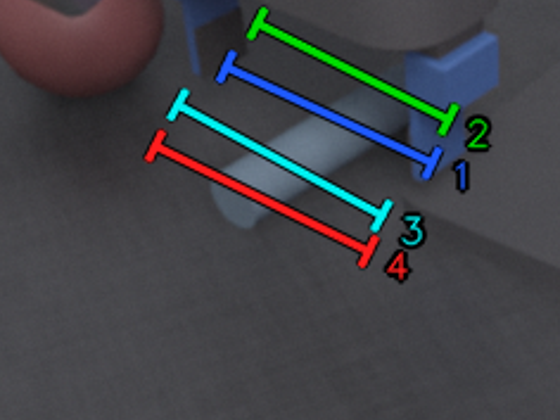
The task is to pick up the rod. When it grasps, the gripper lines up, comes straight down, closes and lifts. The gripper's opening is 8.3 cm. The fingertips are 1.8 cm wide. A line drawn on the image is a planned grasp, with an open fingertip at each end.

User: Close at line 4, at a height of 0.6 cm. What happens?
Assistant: It's held firmly, and lifts cleanly.
